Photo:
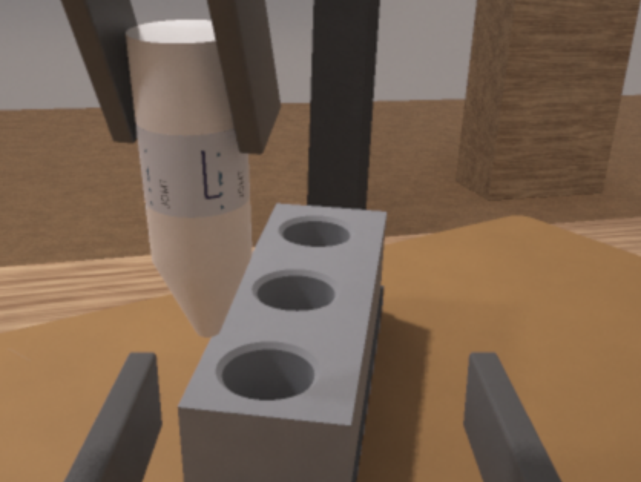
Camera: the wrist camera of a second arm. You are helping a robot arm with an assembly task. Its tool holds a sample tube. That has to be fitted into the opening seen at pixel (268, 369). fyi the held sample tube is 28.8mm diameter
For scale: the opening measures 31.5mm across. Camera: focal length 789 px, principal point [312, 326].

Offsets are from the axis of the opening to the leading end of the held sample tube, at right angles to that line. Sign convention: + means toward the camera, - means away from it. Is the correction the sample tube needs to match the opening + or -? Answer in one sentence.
The correction is -.
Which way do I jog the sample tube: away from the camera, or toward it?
away
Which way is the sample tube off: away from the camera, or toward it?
toward
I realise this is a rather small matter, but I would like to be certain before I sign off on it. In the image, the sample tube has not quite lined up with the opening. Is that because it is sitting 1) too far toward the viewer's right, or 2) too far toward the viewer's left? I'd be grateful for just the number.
2
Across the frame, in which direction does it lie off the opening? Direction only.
left
